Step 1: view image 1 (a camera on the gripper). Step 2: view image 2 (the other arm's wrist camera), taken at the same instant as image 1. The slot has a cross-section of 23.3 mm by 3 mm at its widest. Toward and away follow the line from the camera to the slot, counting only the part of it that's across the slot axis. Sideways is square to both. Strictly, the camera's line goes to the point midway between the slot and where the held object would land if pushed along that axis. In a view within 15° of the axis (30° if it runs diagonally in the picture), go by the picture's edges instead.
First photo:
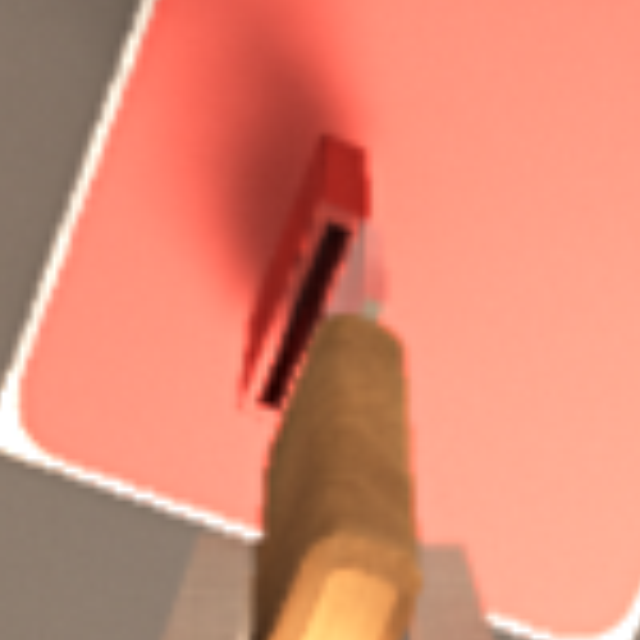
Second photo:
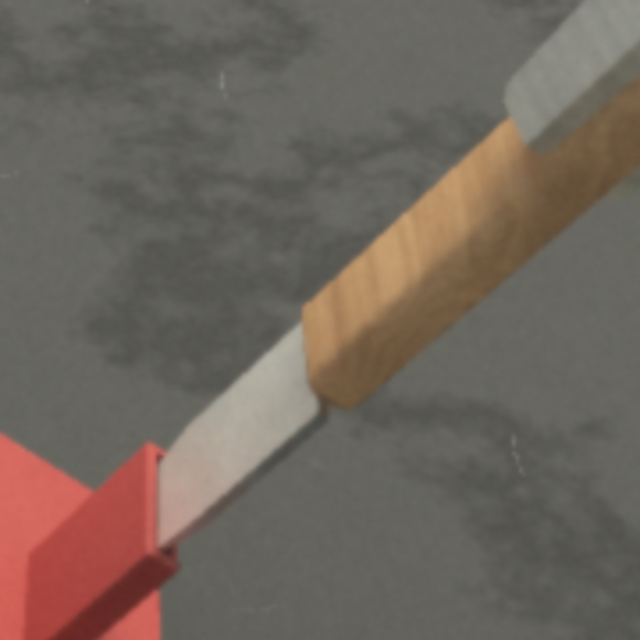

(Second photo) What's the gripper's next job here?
Move the held scraper 4.9 mm farther from the camera. Then push it straight in.
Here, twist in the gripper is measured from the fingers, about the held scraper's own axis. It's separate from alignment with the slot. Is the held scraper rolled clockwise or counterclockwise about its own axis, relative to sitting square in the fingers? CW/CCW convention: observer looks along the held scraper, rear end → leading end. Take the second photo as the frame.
Clockwise
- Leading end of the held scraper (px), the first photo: (337, 298)
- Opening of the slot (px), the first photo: (303, 318)
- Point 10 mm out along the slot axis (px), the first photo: (302, 345)
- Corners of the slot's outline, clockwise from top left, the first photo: (327, 220), (353, 230), (279, 413), (255, 404)
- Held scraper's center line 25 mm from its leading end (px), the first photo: (335, 369)
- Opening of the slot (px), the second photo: (164, 503)
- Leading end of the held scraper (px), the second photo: (161, 506)
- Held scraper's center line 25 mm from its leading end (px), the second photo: (270, 409)
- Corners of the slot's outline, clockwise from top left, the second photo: (156, 451), (170, 460), (172, 558), (157, 549)
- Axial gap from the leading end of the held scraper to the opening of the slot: 2.1 mm
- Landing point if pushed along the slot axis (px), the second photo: (152, 514)
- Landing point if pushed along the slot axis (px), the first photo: (337, 292)
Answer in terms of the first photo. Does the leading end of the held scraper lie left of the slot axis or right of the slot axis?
Right
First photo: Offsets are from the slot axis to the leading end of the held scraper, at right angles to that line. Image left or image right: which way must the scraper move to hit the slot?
Image left
